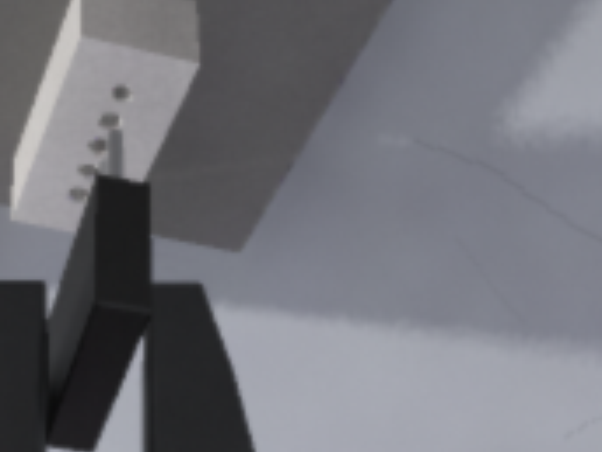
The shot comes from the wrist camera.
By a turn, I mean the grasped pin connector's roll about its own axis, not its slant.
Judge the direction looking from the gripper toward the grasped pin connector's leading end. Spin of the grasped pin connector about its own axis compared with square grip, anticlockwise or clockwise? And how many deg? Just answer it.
clockwise, 13°
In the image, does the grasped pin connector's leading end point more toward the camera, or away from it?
away
